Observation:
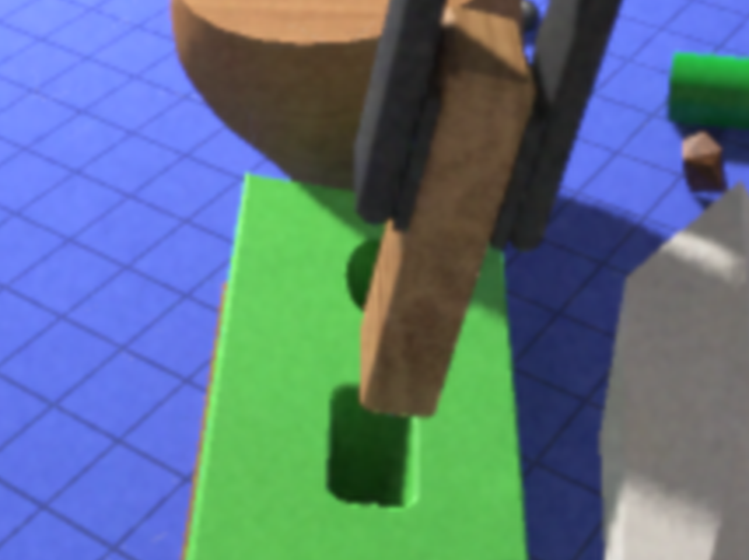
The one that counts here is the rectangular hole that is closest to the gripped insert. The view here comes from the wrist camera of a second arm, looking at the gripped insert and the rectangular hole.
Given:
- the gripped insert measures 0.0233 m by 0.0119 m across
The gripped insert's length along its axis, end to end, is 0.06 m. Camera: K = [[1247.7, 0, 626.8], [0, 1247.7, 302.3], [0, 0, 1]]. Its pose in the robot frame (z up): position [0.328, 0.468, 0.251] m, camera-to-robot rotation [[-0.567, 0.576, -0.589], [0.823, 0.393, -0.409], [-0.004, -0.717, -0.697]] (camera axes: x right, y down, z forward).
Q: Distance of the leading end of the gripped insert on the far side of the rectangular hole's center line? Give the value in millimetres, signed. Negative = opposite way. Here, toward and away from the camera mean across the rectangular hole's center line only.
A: 1.2
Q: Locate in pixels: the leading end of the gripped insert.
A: (396,372)
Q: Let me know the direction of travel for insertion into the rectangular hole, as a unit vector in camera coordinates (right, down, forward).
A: [-0.32, 0.71, 0.63]
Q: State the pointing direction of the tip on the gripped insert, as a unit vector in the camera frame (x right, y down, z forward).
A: [-0.31, 0.79, 0.53]
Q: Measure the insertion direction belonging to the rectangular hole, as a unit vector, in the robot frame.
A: [0.22, -0.24, -0.95]
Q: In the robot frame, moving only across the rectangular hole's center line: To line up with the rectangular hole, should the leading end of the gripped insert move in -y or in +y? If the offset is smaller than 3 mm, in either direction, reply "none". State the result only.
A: none
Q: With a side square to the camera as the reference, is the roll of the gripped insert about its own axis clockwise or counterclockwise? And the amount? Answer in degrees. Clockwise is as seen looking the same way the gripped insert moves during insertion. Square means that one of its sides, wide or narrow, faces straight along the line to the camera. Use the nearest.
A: 11° counterclockwise
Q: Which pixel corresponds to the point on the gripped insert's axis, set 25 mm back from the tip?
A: (431,249)
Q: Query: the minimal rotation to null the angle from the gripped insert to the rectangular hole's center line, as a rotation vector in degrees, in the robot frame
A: [-4, 6, -2]
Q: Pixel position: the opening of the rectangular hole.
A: (373,443)
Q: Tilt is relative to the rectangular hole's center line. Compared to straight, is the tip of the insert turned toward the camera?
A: Yes
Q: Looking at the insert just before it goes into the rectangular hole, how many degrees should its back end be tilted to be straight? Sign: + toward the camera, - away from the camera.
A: +7°
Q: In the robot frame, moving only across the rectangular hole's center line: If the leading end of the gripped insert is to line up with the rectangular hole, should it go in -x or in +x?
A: +x
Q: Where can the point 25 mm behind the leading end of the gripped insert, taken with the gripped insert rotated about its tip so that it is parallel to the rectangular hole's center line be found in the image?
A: (429,261)
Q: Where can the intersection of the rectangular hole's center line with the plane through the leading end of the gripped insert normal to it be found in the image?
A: (393,377)
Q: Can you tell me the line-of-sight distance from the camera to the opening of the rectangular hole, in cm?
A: 22.0 cm
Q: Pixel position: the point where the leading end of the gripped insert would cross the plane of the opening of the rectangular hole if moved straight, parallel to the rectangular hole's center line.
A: (376,438)
